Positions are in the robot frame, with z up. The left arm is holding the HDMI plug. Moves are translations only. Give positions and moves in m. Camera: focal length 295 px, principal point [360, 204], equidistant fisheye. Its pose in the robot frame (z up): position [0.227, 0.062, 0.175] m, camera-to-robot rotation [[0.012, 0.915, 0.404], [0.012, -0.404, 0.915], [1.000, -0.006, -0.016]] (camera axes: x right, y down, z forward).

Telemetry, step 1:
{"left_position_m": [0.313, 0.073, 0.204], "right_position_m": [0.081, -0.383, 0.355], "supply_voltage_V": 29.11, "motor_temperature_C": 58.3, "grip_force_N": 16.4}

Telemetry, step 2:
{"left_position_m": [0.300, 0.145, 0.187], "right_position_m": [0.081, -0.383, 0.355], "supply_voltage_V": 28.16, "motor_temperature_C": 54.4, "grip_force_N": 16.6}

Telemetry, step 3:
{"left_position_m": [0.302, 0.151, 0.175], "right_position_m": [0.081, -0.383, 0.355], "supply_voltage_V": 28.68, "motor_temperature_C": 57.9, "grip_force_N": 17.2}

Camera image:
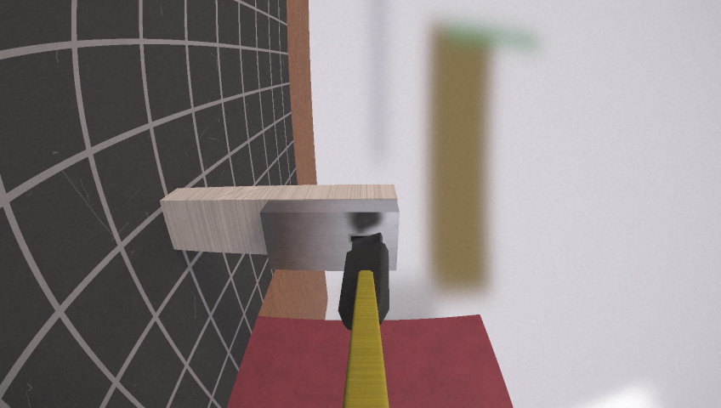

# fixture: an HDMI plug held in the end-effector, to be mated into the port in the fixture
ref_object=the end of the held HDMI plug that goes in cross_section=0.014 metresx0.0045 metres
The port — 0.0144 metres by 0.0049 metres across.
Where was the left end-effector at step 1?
[0.313, 0.073, 0.204]

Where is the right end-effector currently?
[0.081, -0.383, 0.355]

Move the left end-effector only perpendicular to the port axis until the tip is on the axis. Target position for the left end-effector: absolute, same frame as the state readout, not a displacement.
[0.306, 0.151, 0.174]
